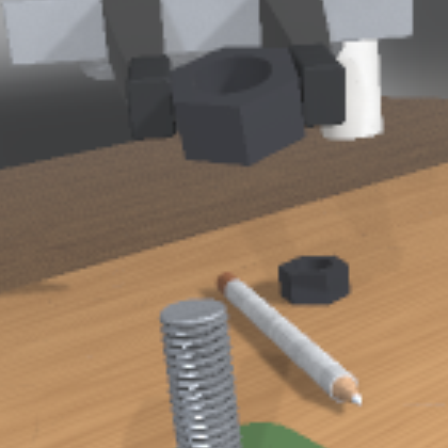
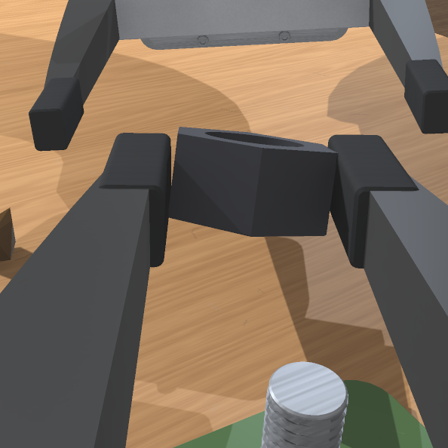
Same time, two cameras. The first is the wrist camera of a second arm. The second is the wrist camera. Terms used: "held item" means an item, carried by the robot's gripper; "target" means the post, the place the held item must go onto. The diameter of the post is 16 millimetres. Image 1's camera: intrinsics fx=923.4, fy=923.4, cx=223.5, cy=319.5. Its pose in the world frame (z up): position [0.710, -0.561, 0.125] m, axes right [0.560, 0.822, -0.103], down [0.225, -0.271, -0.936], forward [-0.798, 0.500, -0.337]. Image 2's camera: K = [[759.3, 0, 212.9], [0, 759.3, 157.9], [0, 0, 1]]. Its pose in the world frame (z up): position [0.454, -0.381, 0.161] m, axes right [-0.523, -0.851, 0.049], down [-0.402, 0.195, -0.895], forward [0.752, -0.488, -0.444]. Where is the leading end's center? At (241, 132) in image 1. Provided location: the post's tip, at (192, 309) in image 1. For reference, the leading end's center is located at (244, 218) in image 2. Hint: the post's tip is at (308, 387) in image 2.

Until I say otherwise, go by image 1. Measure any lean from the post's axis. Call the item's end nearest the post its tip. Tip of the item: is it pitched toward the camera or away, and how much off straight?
Away, 20°
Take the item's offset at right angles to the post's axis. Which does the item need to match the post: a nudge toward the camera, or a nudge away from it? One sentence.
It needs a nudge toward the camera.
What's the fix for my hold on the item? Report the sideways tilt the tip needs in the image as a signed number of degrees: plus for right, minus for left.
-4°
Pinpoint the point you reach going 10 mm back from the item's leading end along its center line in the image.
(234, 90)
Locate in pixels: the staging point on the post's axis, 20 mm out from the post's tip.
(182, 224)
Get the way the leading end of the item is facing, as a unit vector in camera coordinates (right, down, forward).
[0.16, 0.75, 0.64]
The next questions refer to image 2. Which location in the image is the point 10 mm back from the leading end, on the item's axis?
(251, 160)
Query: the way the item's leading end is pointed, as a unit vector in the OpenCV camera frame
[-0.12, 0.99, 0.11]
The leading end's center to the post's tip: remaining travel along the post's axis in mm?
38.3 mm
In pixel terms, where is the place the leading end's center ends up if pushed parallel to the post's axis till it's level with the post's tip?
(230, 389)
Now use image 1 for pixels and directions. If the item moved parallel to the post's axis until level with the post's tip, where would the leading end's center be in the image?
(257, 299)
